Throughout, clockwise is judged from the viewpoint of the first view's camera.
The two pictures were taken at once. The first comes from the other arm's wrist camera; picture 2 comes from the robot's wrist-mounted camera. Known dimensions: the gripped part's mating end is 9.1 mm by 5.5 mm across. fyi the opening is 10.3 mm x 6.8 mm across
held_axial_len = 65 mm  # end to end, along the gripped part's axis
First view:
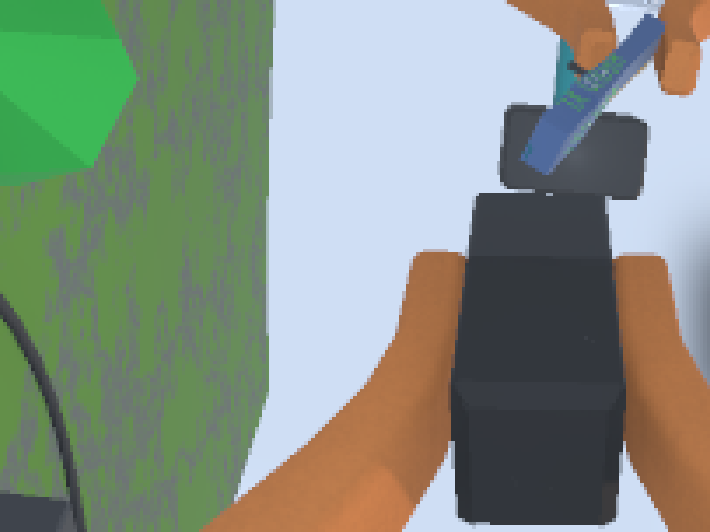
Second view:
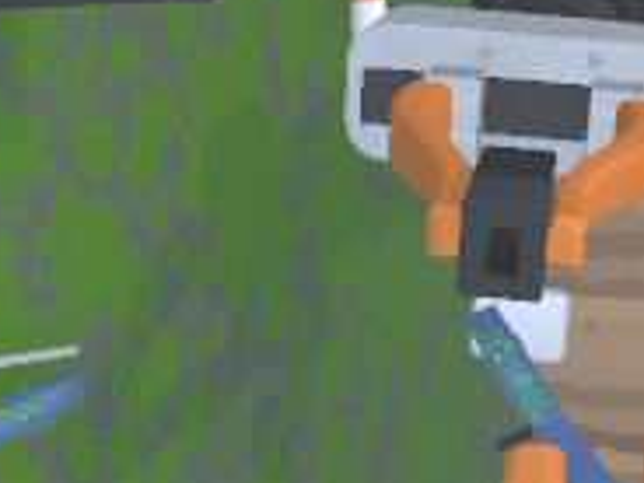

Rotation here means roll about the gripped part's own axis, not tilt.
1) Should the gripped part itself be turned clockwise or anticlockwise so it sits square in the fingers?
anticlockwise
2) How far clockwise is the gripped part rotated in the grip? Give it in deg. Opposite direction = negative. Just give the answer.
18
